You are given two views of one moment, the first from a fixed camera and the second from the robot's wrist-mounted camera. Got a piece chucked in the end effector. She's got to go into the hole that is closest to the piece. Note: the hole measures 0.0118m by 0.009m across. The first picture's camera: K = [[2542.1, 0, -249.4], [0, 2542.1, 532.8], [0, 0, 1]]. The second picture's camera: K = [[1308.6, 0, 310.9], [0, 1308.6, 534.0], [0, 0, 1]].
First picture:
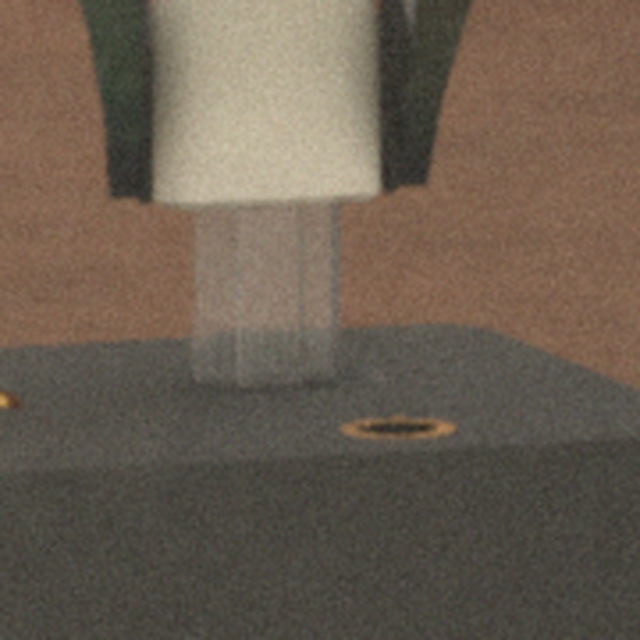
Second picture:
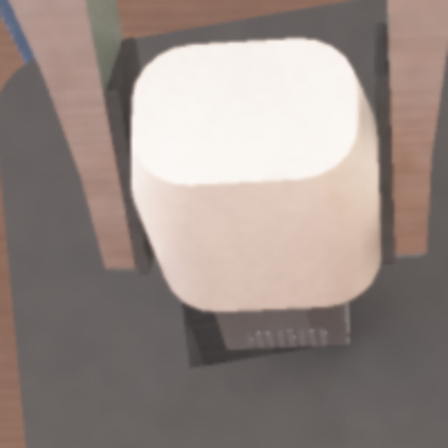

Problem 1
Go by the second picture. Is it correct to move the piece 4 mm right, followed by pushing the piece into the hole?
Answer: No. That move goes the wrong way. Turn the piece 7.6° counterclockwise, as seen from its tail end. Shift the piece 4 mm left. Then guide it straight in.

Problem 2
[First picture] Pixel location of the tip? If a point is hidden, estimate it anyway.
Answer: (265, 379)

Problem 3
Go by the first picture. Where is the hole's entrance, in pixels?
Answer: (313, 378)

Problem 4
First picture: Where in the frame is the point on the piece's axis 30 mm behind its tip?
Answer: (261, 15)

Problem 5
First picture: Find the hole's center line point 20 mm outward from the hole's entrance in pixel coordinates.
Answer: (312, 138)

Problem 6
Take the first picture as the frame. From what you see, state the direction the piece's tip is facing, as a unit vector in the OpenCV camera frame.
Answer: [0.05, 0.98, 0.20]

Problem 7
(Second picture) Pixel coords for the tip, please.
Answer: (287, 316)

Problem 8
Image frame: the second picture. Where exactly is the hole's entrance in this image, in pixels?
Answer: (246, 325)

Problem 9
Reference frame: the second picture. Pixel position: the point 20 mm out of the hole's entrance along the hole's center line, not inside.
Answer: (216, 222)

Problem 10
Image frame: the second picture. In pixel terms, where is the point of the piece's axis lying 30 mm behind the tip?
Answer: (251, 145)

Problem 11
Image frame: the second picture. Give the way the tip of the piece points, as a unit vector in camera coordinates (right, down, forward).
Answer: [0.07, 0.26, 0.96]

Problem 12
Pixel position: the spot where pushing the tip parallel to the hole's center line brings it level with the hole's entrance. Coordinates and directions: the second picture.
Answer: (288, 316)

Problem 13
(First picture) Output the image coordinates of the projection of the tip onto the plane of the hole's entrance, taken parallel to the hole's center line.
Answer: (265, 381)

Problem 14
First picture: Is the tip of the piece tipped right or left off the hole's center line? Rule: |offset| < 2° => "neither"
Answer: neither

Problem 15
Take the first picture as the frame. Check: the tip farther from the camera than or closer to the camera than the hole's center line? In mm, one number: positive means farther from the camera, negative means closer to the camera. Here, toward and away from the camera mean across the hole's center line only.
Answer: -1

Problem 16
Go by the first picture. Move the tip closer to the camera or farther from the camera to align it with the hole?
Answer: Farther
